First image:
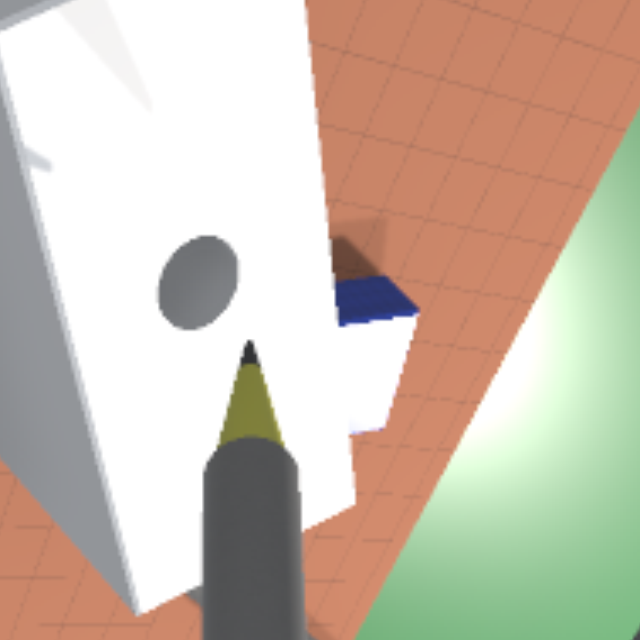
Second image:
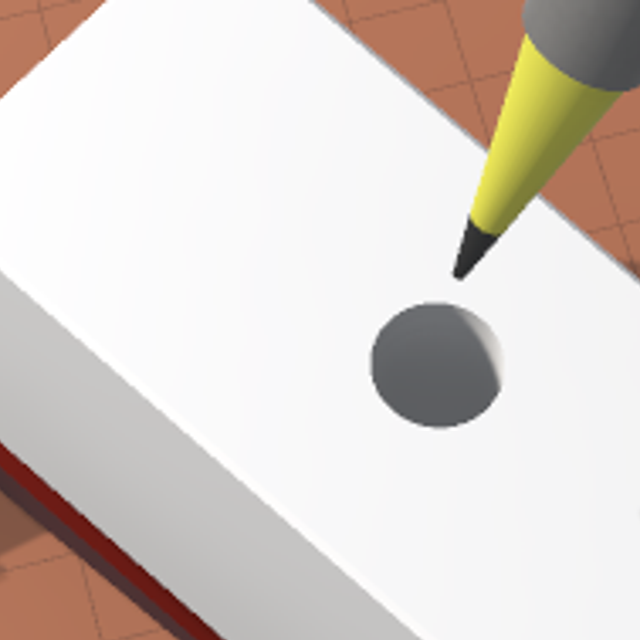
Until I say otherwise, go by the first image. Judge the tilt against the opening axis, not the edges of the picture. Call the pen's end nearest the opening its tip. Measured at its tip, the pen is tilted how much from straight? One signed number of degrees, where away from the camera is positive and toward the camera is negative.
+19°
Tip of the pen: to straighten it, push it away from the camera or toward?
Toward
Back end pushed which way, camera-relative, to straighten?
Away from the camera.
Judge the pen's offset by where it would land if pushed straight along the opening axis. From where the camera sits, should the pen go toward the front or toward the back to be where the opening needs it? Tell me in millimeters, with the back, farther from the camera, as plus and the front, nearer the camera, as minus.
+1.0 mm
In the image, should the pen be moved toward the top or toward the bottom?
Top
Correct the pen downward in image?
No
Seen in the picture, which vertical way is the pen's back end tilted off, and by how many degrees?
Down, 24°
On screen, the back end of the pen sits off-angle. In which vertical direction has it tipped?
Down
